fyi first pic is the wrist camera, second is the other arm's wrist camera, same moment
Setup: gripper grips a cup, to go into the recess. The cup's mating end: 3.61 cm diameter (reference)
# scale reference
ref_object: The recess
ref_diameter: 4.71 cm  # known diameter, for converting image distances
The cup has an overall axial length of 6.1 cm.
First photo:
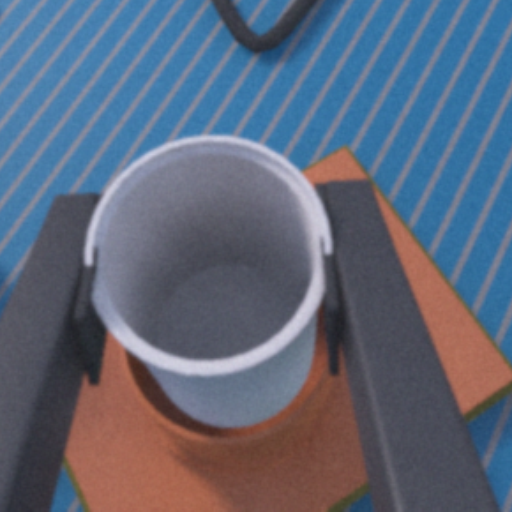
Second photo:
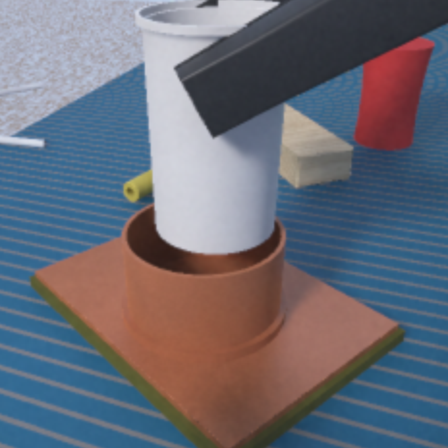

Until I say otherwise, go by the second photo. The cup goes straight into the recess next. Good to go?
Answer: Yes. It's lined up and straight, so guide it straight in.
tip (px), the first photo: [232, 340]
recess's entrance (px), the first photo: [226, 325]
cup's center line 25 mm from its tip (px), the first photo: [223, 308]
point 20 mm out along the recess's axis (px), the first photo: [219, 299]
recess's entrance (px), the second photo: [203, 231]
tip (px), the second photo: [214, 222]
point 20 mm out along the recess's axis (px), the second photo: [203, 170]
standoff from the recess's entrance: 1.8 mm
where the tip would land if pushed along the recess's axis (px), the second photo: [214, 227]
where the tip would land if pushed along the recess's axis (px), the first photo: [233, 342]
